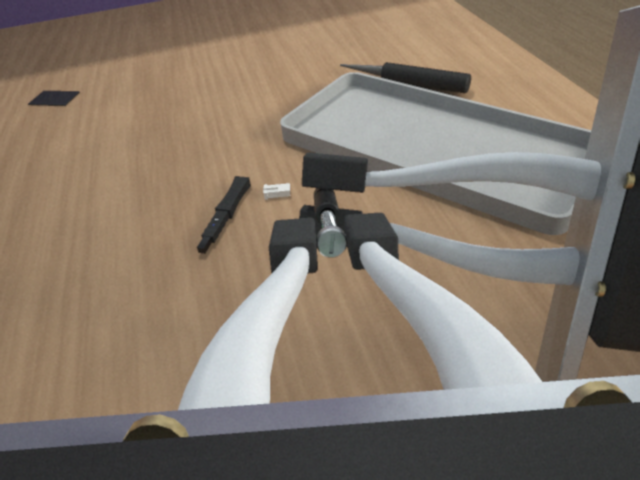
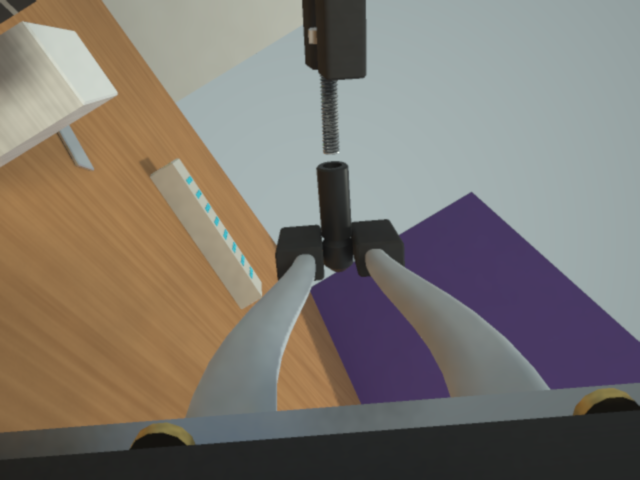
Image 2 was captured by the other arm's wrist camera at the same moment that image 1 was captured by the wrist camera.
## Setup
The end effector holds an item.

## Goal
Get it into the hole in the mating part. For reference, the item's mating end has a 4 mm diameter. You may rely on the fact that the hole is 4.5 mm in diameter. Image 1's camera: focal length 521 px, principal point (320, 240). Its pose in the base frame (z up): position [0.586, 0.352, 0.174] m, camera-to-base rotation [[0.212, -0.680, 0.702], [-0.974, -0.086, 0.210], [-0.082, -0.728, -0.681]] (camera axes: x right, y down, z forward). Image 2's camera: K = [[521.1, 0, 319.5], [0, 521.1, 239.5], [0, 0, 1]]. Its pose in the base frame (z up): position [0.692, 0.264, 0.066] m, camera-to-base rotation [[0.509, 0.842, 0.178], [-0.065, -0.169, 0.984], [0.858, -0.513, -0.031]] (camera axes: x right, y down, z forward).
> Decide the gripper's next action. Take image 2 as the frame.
It's lined up and straight, so guide it straight in.
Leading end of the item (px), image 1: (327, 217)
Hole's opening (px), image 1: (327, 214)
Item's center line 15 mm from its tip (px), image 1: (329, 231)
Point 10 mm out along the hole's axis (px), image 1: (329, 224)
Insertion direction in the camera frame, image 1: [-0.03, -0.32, 0.95]
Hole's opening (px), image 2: (332, 165)
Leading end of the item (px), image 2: (331, 152)
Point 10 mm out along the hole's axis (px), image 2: (329, 121)
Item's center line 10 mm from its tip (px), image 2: (329, 107)
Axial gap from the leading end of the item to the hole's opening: 2.9 mm
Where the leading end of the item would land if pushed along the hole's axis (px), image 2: (332, 165)
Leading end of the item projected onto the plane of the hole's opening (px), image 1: (327, 214)
